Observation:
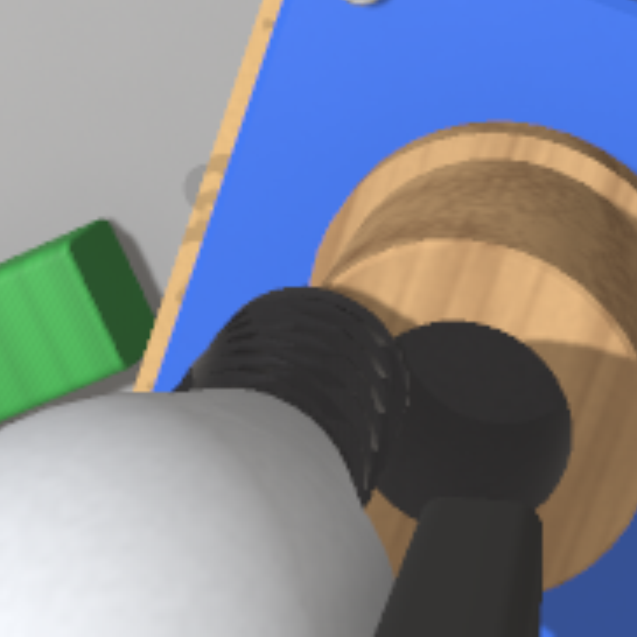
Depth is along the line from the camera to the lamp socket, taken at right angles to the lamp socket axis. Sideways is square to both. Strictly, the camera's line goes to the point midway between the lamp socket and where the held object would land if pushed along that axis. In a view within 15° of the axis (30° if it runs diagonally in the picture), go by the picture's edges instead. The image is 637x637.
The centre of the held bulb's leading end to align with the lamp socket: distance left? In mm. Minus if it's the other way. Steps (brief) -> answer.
Leading end at (311, 379), lamp socket at (460, 427)
Gap along the axis ≈ 1.2 mm
Pushed straight in, it lands at (316, 369)
Its miss has a component of 154.7 px left
Scale that way ≈ 14.9 px/mm
Offset = 154.7 / 14.9 = 10.4 mm
Answer: -10.4
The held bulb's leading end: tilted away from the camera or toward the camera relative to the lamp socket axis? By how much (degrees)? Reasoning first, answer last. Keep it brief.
Leading end at (311, 379)
20 mm back along its center line: (199, 564)
If it were straight, that would be at (202, 562)
The difference has a component of 3.0 px away from the camera
At about 16.5 px/mm, that's 3.0 / 16.5 = 0.2 mm
Its tail end leans asin(0.2 / 20) = 1° that way, so its leading end points toward the camera
Answer: toward, 1°
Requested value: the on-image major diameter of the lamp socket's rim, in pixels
226 px
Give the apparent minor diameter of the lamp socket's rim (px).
206 px
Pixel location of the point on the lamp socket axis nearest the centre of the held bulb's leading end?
(456, 437)
